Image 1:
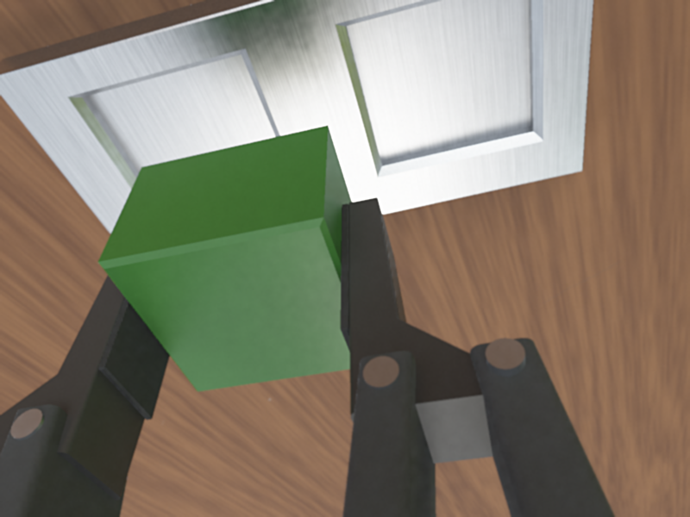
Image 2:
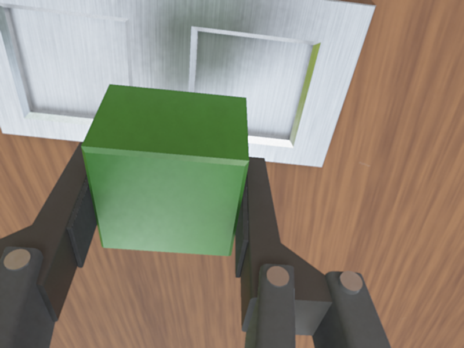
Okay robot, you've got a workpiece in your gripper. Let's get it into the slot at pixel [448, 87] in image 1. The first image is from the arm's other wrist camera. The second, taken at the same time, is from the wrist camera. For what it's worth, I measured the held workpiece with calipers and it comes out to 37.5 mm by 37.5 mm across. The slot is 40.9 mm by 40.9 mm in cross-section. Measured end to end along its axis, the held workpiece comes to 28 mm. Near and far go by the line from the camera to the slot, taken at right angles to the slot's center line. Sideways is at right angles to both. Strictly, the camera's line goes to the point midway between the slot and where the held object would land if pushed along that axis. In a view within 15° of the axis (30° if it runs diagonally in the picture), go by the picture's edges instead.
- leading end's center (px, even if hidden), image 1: (266, 218)
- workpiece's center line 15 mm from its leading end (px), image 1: (258, 267)
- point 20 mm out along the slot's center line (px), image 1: (464, 135)
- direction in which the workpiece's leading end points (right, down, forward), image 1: [0.00, -0.69, 0.73]
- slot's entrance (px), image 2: (71, 73)
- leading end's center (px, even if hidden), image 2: (178, 141)
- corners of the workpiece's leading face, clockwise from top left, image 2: (114, 85), (242, 98), (229, 186), (124, 178)
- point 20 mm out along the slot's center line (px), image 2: (50, 99)
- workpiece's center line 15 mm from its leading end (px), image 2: (172, 175)
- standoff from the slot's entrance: 34.3 mm
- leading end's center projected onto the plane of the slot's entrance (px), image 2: (190, 90)
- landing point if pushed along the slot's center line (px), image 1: (273, 125)
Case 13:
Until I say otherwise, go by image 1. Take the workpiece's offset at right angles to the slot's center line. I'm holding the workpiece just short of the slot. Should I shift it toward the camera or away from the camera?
I should shift it toward the camera.
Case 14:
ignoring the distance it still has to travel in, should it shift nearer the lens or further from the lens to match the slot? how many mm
nearer the lens, 4.4 mm
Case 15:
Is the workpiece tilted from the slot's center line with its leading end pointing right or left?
right
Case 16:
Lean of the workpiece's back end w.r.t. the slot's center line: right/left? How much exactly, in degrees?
2° left
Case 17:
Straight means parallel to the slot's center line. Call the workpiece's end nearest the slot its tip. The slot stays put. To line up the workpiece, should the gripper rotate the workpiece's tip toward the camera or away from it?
Rotate the tip 4° toward the camera.
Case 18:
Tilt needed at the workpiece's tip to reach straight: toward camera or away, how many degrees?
Toward, 4°
